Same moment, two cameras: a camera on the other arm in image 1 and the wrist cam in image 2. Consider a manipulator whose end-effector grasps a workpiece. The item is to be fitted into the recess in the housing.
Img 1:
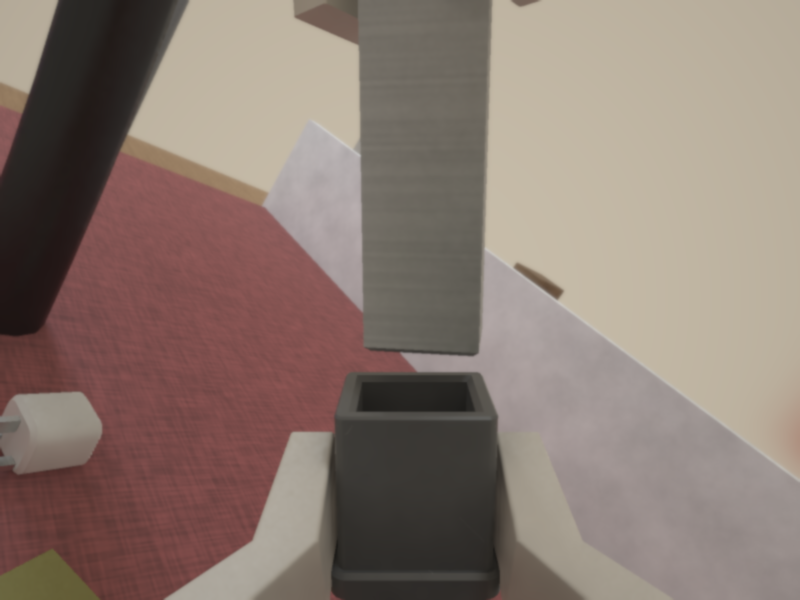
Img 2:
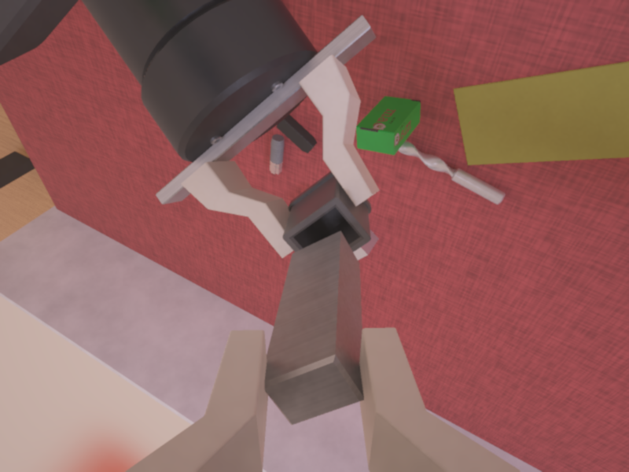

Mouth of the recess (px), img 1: (415, 391)
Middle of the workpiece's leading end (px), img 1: (426, 343)
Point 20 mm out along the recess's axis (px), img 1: (415, 286)
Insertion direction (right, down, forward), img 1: [0.00, 0.98, 0.21]
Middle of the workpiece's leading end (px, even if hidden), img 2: (326, 257)
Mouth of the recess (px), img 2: (326, 238)
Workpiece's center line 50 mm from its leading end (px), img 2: (317, 345)
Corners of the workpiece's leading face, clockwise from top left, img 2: (296, 253), (339, 233), (356, 261), (313, 280)
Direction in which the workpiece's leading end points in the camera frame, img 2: [0.07, -0.43, 0.90]
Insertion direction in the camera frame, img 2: [0.07, -0.43, 0.90]
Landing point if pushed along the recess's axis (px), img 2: (327, 246)
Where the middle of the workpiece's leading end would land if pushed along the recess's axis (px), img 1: (425, 385)
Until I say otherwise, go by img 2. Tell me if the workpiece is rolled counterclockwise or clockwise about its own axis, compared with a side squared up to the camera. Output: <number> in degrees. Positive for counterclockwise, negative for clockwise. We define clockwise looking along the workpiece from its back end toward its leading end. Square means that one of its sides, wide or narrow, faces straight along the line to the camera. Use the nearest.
34
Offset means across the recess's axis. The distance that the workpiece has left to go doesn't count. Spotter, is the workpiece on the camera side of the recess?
No
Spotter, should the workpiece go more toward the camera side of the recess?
Yes
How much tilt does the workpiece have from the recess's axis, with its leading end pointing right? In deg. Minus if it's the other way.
0
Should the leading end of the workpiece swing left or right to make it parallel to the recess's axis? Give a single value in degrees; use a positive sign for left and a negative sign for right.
0
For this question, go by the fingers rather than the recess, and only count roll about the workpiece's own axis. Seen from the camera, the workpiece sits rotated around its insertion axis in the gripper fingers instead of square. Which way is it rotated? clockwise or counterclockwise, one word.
counterclockwise
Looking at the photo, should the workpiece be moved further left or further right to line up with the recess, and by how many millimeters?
Further left, 0.6 mm
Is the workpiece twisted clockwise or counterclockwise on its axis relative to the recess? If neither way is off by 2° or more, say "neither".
Clockwise
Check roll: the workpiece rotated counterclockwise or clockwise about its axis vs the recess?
Clockwise
